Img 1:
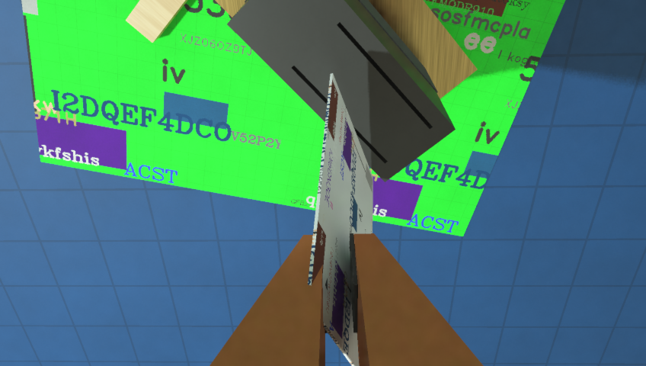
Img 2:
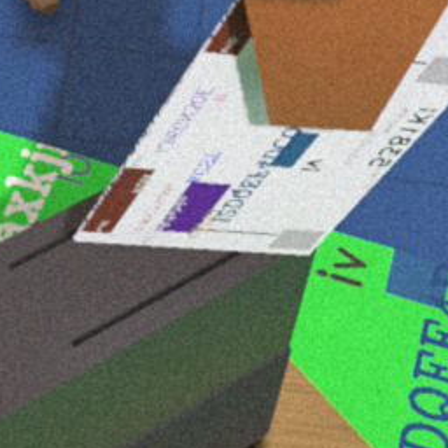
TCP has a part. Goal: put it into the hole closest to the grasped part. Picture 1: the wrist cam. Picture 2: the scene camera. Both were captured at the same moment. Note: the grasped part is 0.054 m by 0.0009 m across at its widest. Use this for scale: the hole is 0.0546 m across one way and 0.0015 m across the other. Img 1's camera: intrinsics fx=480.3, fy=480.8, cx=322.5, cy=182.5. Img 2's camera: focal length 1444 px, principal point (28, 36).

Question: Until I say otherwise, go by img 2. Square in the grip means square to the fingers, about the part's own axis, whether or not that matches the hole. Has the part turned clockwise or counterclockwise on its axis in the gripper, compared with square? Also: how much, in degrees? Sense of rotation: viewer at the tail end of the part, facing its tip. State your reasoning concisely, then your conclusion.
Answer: Across its tip, its midline runs from (80, 239) to (302, 253)
Square in the fingers, that would run from (79, 208) to (306, 284)
So it's rolled about 17° counterclockwise
Final answer: counterclockwise, 17 degrees
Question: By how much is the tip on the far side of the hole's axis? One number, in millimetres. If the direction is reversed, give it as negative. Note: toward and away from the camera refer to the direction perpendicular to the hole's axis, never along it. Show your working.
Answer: Img 2: tip at (194, 246), hole at (178, 285)
Img 1: tip at (353, 130), hole at (341, 117)
Let g be the gap along the axis, d the offset away from img 2's camera, and s the offset to the right in img 2
s ≈ 1.8 mm
In img 2 it looks 8.4 mm out along the axis: 0.61 g + 0.8 d = 8.4
In img 1 it looks 4.4 mm across the axis (right is positive): 0.99 d - 0.11 s = 4.4
Solving: g = 7.7 mm, d = 4.6 mm
Final answer: 4.6
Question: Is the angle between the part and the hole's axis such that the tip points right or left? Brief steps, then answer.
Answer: Tip at (194, 246)
30 mm back along its center line: (257, 167)
If it were straight, that would be at (212, 150)
The difference has a component of 48.2 px right
At about 5.25 px/mm, that's 48.2 / 5.25 = 9.2 mm
Its tail end leans asin(9.2 / 30) = 18° that way, so its tip points left
Final answer: left
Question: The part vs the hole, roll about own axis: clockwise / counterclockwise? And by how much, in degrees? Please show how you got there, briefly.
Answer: Across its tip, its midline runs from (80, 239) to (302, 253)
Matched to the hole, that would run from (99, 288) to (280, 209)
So it's rolled about 25° clockwise
Final answer: clockwise, 25 degrees
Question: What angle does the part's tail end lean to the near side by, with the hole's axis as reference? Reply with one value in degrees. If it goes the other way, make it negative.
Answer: 2
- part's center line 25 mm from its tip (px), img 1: (351, 179)
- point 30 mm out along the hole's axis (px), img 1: (342, 151)
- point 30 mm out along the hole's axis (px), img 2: (194, 192)
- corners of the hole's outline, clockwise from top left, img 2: (73, 340), (271, 229), (276, 233), (77, 345)
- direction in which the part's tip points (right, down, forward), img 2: [-0.32, 0.61, 0.72]
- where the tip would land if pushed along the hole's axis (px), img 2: (190, 269)
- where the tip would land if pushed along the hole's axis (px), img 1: (353, 122)
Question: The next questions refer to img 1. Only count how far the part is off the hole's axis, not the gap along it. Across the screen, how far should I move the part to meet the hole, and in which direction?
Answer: 4.3 mm to the left
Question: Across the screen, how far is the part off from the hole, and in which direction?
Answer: 4.3 mm to the right
